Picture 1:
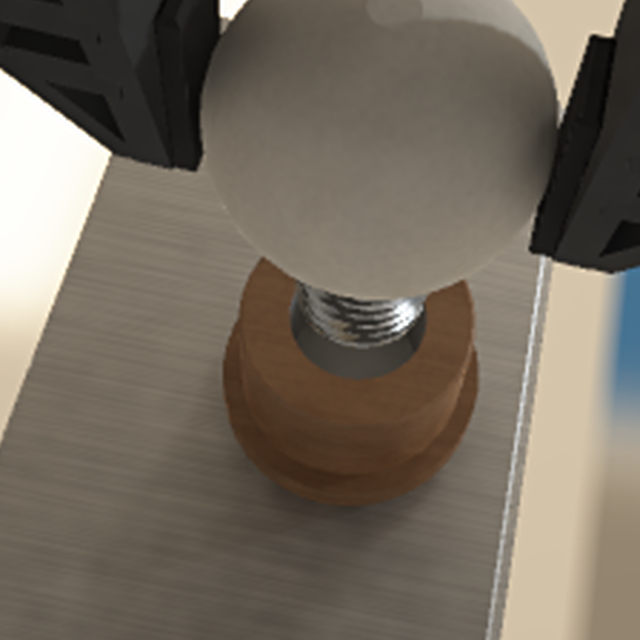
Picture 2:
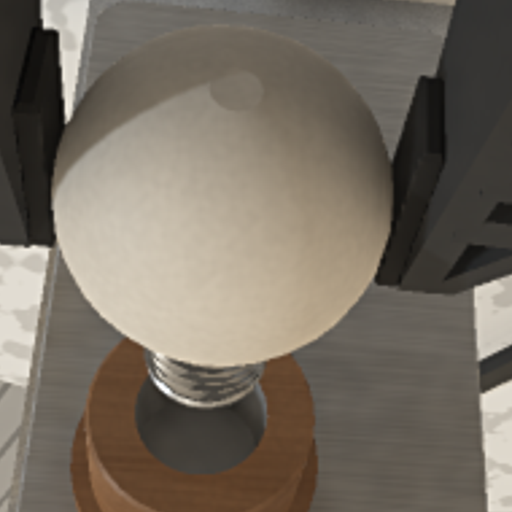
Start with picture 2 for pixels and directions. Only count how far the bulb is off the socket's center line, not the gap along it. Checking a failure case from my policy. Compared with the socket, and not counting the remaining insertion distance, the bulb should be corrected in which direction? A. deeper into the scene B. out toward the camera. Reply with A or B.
B

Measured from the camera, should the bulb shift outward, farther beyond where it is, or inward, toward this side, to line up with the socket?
Inward
